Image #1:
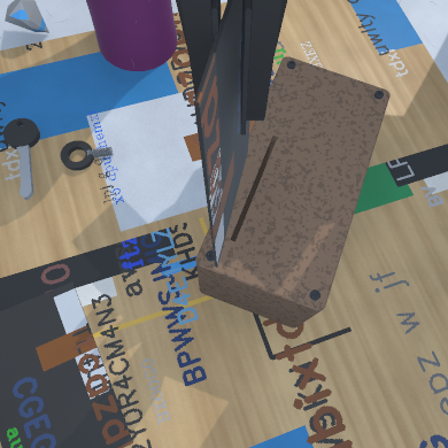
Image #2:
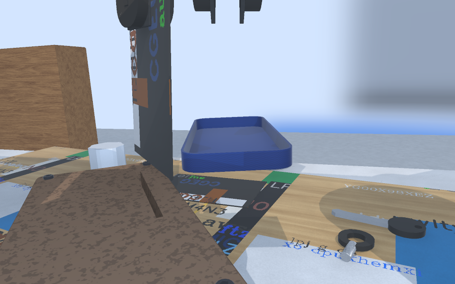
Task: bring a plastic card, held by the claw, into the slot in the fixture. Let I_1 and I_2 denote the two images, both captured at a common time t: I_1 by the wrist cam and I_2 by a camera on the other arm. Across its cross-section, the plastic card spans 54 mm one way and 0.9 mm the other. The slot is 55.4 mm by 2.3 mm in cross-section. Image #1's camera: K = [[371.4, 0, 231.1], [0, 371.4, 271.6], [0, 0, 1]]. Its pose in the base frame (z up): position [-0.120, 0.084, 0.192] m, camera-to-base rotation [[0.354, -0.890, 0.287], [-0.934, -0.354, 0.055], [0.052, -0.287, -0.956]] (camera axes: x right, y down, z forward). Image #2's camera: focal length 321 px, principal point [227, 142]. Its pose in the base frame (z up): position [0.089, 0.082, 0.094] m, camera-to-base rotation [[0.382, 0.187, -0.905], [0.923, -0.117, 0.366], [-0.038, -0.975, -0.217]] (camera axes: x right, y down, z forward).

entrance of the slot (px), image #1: [255, 185]
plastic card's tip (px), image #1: [232, 206]
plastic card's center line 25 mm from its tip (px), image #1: [232, 172]
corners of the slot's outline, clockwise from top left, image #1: [272, 135], [277, 137], [235, 241], [230, 239]
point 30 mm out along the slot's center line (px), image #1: [264, 143]
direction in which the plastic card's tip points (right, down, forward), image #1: [0.00, 0.31, 0.95]
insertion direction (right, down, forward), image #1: [-0.05, 0.29, 0.96]
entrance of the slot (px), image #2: [146, 189]
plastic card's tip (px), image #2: [150, 163]
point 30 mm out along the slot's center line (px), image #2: [139, 115]
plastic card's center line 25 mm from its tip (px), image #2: [149, 107]
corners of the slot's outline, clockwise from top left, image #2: [135, 171], [140, 170], [163, 216], [156, 217]
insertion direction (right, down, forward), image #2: [0.04, 0.98, 0.22]
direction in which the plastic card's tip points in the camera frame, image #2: [-0.02, 0.98, 0.20]
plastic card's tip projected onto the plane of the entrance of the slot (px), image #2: [152, 176]
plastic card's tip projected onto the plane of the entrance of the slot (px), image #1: [231, 213]
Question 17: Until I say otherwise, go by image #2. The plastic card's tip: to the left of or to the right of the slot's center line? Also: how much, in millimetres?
right, 2.8 mm
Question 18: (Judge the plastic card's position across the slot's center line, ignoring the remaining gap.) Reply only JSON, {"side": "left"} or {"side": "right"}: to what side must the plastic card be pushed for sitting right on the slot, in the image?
{"side": "left"}
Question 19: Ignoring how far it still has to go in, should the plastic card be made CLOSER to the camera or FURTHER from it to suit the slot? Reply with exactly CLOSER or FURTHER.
CLOSER
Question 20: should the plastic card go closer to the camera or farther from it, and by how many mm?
closer to the camera, 16.5 mm
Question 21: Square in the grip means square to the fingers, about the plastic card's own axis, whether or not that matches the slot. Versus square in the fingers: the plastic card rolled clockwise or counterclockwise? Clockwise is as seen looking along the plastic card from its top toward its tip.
clockwise
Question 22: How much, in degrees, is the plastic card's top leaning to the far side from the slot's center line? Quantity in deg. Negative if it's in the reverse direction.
0
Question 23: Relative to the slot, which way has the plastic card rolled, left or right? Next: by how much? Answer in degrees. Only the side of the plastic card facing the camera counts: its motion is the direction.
right, 7°
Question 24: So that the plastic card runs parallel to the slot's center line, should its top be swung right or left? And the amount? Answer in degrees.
left, 3°
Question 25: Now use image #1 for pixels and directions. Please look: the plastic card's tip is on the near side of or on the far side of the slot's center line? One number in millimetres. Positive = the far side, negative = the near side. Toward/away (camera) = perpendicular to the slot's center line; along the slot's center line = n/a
-14.8
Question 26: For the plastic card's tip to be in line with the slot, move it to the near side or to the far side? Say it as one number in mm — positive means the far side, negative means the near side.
14.8
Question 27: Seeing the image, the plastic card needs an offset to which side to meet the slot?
The right
